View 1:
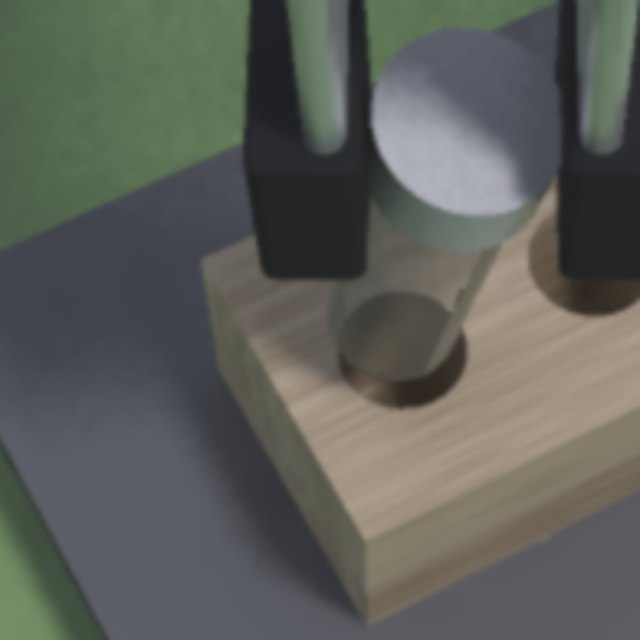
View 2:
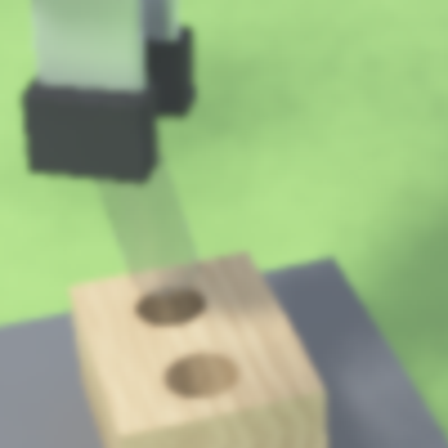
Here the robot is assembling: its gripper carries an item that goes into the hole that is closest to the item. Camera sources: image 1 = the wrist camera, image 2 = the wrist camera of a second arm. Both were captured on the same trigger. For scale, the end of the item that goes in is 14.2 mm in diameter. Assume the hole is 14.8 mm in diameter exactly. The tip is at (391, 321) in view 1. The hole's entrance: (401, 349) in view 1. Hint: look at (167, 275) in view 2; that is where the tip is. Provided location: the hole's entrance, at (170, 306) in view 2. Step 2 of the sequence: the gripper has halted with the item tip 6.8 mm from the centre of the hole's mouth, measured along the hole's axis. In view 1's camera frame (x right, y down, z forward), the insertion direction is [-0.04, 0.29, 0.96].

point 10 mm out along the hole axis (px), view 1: (402, 302)
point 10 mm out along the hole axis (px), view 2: (166, 265)

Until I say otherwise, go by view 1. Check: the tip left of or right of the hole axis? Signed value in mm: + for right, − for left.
-1

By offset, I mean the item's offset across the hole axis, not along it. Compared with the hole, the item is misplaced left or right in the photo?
Left
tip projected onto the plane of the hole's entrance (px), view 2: (170, 302)
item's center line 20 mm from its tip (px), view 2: (140, 198)

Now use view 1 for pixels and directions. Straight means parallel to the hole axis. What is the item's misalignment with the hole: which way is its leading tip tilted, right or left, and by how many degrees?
Left, 8 degrees

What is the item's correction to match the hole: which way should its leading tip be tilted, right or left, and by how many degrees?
Right, 8 degrees

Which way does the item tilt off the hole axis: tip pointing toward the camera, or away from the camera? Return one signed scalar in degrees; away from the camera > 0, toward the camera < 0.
9

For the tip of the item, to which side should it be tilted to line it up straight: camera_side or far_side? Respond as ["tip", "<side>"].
["tip", "camera_side"]
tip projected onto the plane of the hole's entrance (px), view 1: (391, 352)
